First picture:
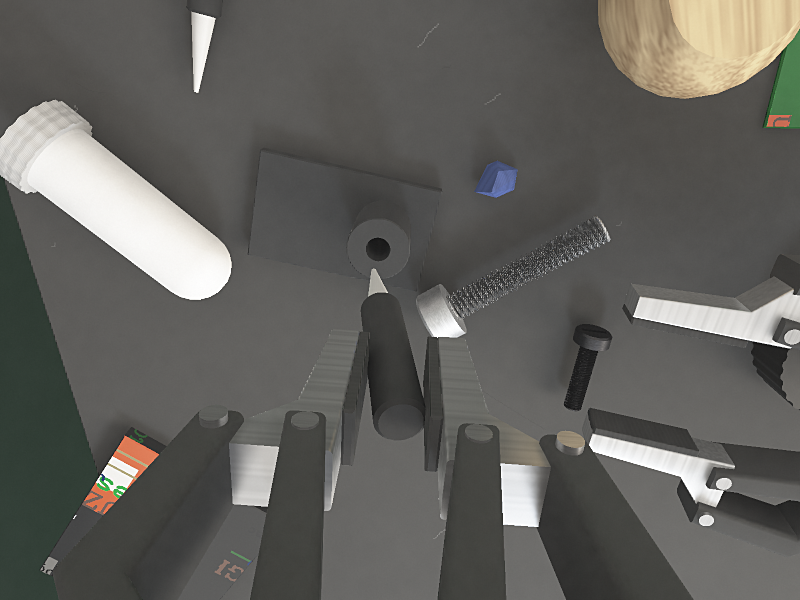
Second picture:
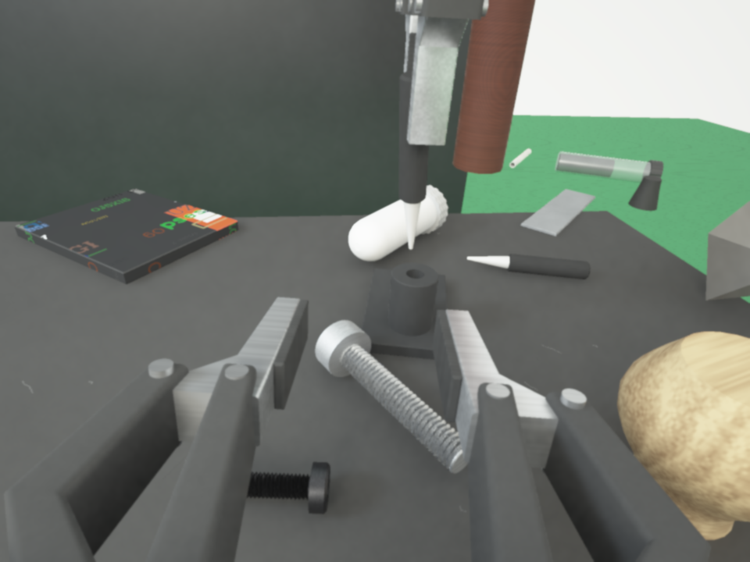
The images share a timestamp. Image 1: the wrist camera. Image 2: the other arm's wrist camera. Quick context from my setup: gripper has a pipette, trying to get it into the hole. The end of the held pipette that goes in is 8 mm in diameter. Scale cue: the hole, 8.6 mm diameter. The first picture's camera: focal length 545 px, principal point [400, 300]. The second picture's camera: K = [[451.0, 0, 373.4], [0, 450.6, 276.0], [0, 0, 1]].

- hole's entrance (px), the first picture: [378, 249]
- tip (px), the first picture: [373, 270]
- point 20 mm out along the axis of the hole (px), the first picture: [373, 268]
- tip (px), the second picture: [410, 248]
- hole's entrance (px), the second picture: [415, 273]
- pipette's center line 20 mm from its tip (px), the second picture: [412, 210]
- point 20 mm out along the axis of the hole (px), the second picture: [419, 235]
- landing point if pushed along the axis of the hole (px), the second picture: [408, 273]
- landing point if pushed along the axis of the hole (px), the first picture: [376, 258]

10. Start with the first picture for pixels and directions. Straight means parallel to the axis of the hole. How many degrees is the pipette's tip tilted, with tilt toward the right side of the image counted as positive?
-10°

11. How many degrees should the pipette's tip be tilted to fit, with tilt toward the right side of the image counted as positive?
10°

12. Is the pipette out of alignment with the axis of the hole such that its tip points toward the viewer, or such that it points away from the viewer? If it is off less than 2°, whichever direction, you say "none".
toward

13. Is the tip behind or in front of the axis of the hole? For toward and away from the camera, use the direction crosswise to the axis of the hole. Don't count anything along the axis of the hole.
behind

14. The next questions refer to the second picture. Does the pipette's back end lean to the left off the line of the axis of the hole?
yes

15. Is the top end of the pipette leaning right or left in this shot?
Left.
